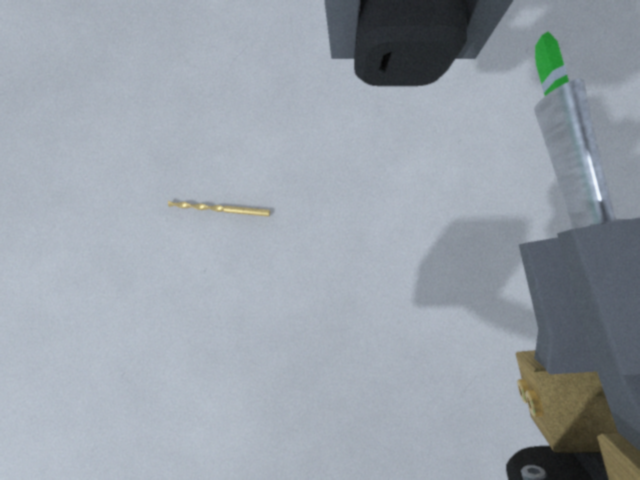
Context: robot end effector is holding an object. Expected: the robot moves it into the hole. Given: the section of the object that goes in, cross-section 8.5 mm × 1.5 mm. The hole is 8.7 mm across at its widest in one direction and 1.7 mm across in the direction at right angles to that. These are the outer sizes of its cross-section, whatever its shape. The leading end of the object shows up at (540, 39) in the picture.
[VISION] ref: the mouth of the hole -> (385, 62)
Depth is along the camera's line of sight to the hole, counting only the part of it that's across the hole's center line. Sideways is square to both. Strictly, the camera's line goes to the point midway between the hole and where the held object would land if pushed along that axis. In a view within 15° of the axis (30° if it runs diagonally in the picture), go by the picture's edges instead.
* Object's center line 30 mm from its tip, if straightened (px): (545, 199)
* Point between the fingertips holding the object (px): (583, 231)

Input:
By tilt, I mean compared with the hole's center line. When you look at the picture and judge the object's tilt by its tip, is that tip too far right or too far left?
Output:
The tip is too far left.

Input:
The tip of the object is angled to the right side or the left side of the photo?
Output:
It is angled to the left side.
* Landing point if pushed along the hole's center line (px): (539, 10)
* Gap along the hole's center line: 6 mm
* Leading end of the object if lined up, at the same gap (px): (385, 85)

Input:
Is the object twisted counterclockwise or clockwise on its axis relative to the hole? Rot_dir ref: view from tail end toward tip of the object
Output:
Counterclockwise

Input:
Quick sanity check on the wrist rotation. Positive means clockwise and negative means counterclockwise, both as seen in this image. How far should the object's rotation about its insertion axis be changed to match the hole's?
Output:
18°

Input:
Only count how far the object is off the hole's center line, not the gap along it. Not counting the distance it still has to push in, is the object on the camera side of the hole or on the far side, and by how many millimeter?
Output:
On the camera side, 7 mm.

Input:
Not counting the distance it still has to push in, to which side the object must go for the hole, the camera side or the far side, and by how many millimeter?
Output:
To the far side, 7 mm.
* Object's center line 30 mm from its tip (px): (584, 194)
